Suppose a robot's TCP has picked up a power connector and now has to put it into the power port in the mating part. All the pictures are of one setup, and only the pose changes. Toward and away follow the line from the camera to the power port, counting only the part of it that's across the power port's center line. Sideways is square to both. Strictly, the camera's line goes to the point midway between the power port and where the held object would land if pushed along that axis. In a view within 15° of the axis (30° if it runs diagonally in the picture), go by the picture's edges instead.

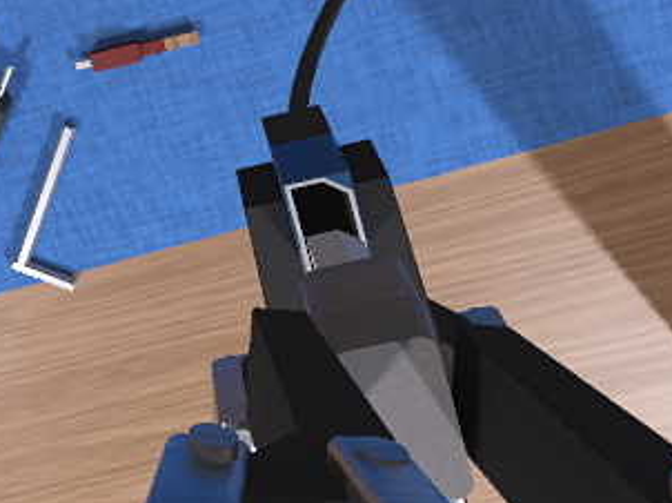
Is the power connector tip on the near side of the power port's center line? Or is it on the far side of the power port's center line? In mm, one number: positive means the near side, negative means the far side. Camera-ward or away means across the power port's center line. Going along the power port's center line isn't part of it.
-3.1

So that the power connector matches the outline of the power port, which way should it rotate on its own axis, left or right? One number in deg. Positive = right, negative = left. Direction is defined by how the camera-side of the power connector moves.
1

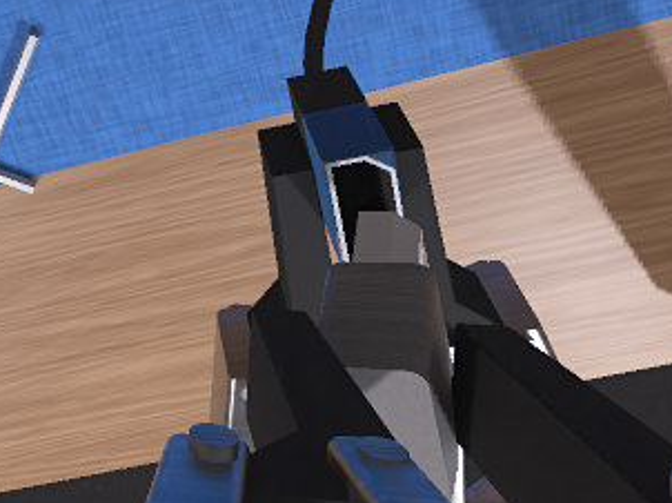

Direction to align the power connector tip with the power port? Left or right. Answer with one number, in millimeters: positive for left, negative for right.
0.9

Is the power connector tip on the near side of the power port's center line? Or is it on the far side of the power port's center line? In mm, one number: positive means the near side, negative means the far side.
-3.4

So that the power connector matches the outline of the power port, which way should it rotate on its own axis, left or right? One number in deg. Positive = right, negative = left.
1

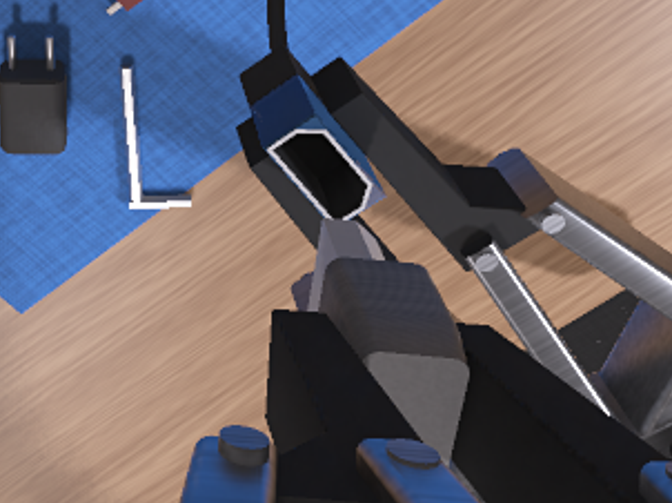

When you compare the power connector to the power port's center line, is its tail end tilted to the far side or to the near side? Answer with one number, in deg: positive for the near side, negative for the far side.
2

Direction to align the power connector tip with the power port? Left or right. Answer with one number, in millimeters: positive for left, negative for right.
-3.7

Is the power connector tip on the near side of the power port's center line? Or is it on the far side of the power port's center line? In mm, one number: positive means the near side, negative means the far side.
-1.2

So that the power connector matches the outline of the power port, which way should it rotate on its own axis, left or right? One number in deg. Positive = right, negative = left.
-43

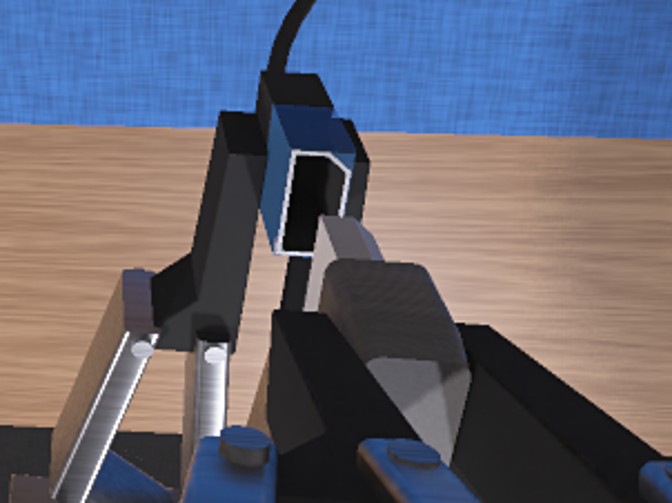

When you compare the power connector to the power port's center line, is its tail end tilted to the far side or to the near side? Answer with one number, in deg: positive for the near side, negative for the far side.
0

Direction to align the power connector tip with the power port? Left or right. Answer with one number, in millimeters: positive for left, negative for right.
0.0

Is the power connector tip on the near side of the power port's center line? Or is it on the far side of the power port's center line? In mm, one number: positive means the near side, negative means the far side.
0.0

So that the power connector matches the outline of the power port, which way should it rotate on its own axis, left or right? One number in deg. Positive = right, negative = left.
0

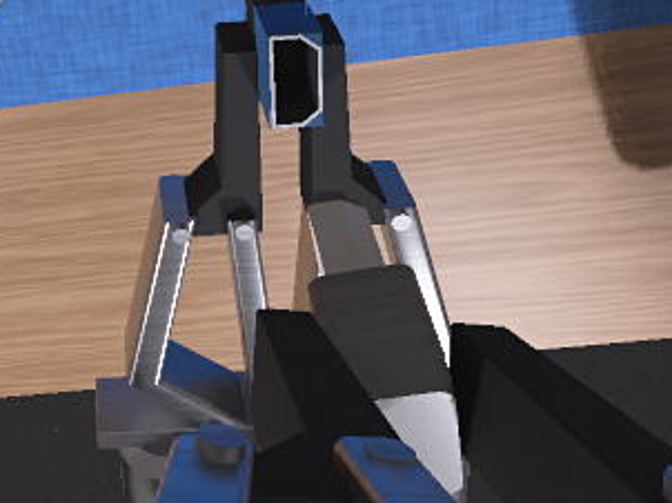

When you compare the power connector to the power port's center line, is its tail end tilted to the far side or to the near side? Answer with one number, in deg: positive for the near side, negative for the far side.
-13

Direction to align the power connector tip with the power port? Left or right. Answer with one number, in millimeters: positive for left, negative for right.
-3.6

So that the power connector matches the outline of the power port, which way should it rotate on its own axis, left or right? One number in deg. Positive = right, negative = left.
9
